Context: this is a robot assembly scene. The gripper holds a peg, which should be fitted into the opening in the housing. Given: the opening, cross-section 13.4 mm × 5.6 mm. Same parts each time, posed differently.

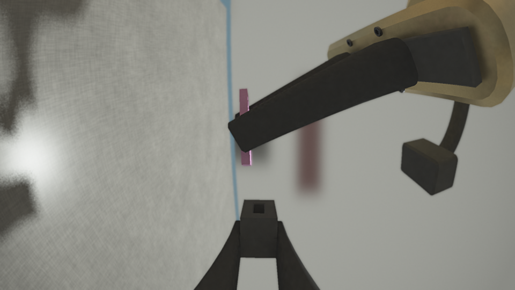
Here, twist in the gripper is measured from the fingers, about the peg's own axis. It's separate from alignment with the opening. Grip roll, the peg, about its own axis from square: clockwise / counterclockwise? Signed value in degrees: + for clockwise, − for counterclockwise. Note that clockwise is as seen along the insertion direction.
-1.7
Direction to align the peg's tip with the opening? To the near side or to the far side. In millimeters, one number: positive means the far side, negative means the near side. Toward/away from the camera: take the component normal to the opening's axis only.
2
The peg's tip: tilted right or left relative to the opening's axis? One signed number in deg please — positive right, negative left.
3.1
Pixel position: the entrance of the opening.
(259, 207)
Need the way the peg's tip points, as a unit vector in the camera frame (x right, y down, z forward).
[0.05, 0.99, -0.16]
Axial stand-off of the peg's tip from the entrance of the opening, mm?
23 mm

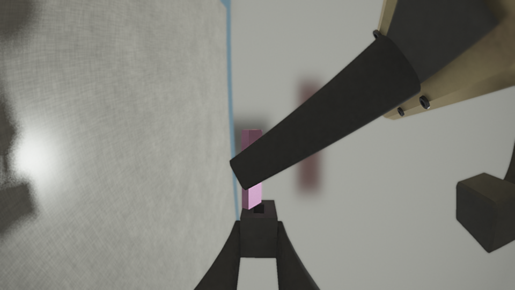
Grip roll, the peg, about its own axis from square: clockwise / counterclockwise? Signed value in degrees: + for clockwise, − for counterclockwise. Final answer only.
7.6
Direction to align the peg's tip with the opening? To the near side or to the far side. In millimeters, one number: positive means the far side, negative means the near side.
2
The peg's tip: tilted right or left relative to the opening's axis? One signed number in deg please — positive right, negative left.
0.0
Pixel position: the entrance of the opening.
(259, 207)
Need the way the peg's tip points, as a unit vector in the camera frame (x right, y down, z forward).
[-0.01, 0.99, 0.10]
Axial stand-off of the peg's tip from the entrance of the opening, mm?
3 mm

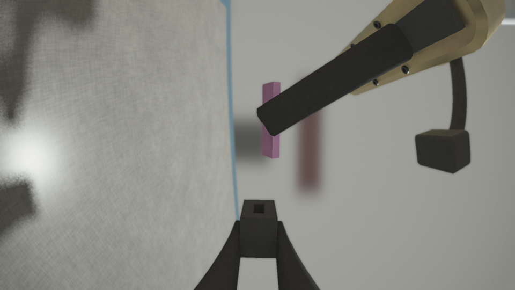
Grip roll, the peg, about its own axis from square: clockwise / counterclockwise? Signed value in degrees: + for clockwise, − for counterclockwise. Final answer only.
-25.8
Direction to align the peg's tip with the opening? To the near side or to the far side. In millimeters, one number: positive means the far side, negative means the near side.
-6
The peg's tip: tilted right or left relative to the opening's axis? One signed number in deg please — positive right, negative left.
-0.1
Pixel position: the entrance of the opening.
(259, 207)
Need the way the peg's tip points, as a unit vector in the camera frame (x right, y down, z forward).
[-0.01, 0.99, 0.15]
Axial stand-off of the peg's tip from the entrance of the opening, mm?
27 mm

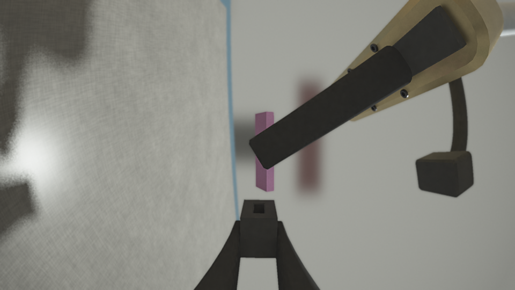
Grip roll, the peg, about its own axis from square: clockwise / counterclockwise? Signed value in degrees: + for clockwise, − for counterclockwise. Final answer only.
-27.4
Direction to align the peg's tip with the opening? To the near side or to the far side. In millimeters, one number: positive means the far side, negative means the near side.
1
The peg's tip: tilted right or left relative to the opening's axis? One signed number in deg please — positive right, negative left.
1.1
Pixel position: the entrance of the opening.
(259, 207)
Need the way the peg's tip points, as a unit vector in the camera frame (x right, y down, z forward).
[0.01, 1.00, 0.05]
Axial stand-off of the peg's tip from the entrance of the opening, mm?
11 mm
